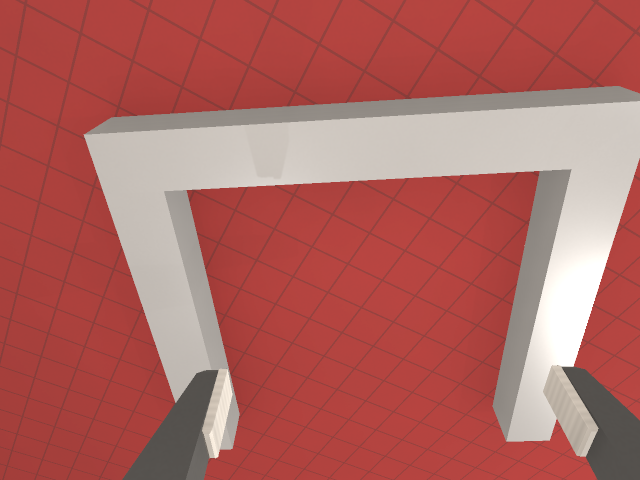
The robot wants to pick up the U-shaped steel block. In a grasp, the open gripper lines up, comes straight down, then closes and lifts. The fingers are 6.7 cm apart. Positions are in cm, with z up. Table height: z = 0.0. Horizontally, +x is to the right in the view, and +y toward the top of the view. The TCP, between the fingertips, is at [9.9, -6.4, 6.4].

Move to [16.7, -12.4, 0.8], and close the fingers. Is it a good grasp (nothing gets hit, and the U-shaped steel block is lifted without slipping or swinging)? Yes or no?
No

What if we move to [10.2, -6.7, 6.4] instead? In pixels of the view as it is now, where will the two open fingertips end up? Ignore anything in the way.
[245, 392] and [555, 389]

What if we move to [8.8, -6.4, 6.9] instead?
[176, 398] and [504, 395]
